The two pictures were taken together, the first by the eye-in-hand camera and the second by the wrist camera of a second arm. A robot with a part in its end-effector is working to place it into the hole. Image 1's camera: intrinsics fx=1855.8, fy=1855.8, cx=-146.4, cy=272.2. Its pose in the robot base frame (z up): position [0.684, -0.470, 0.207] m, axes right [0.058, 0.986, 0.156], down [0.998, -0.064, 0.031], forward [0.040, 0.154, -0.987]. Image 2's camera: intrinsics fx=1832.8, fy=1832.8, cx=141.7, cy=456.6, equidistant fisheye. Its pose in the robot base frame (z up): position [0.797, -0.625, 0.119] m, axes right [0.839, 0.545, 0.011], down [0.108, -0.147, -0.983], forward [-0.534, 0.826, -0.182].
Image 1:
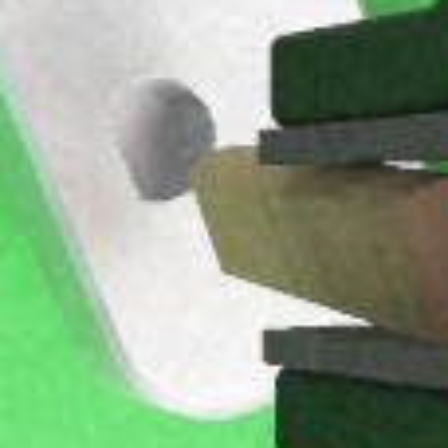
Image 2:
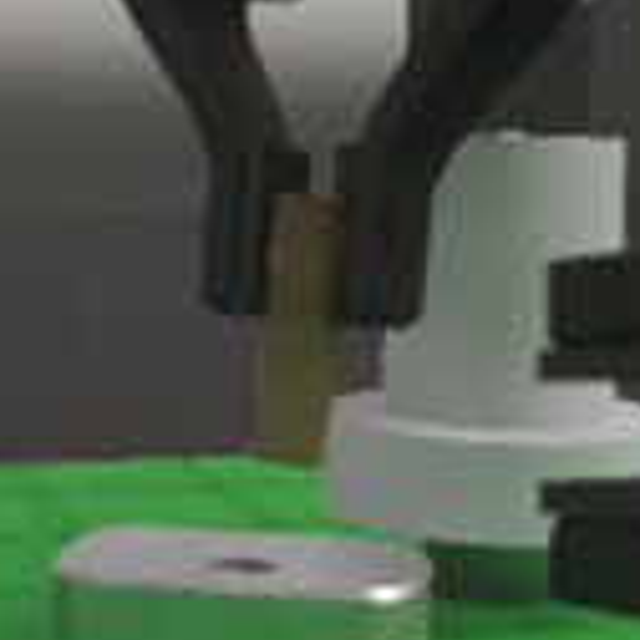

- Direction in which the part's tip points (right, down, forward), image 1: [-0.17, -0.12, 0.98]
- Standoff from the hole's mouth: 14.5 mm
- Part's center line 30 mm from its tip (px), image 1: x=427, y=254
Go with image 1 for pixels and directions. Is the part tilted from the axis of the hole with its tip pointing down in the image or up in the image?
Up
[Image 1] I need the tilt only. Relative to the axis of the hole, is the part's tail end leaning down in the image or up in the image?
Down
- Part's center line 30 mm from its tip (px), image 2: x=313, y=231
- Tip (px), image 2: x=288, y=461
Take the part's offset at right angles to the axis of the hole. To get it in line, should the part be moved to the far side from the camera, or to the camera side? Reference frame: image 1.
To the camera side, 1.2 mm.
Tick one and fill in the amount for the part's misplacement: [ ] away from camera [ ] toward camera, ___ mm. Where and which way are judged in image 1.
Away from camera, 1.2 mm
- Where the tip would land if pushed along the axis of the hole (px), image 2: x=285, y=571
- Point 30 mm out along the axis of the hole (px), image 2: x=246, y=340
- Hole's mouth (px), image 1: x=156, y=139
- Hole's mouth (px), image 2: x=241, y=566
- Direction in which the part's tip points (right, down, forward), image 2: [-0.09, 0.97, 0.22]
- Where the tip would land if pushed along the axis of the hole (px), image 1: x=174, y=210
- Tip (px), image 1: x=238, y=210
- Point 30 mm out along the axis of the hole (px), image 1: x=300, y=121
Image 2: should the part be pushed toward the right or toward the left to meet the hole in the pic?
toward the left
